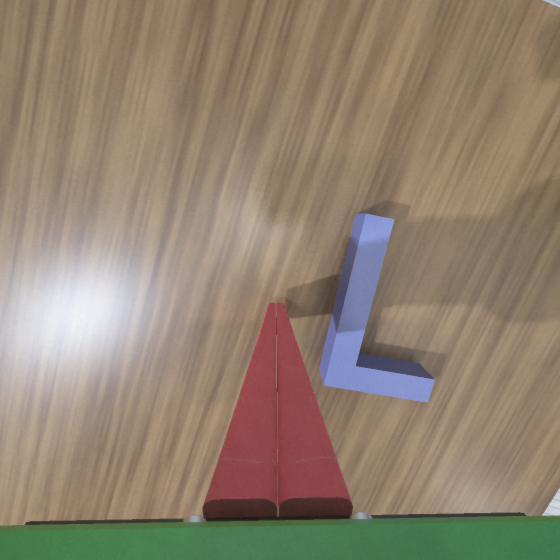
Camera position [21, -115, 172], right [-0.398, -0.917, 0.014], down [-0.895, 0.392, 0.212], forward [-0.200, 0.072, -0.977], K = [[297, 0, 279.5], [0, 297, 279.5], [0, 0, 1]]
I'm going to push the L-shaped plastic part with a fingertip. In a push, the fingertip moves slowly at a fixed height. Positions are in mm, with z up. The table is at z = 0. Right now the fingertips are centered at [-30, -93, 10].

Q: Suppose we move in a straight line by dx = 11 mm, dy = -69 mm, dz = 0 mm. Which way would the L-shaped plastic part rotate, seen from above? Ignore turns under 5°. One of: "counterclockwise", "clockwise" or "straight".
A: clockwise

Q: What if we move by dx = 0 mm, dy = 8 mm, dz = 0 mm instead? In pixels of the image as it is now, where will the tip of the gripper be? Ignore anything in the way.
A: [263, 320]

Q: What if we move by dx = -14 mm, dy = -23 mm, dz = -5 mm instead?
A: [321, 317]

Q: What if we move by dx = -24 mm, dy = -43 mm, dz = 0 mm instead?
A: [362, 323]
